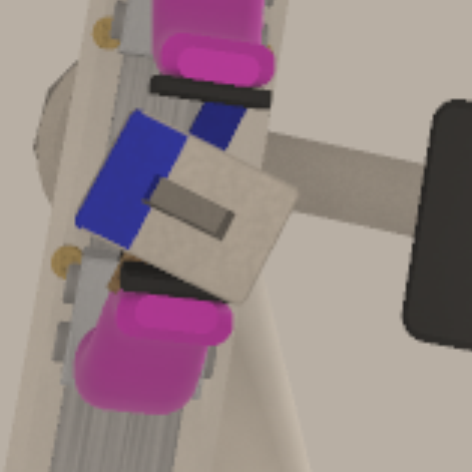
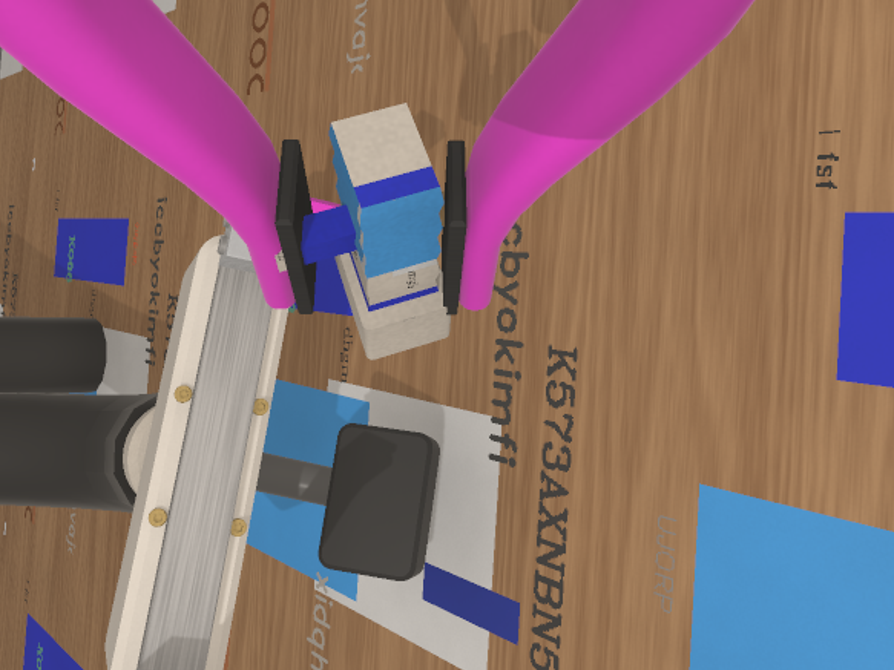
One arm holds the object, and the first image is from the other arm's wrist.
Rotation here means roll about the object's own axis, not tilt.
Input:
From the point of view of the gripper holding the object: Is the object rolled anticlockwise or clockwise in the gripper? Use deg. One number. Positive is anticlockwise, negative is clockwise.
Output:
18
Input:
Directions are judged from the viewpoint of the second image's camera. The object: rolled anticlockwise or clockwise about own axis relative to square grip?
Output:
anticlockwise
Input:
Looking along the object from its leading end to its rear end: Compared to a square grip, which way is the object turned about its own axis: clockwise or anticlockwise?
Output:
clockwise
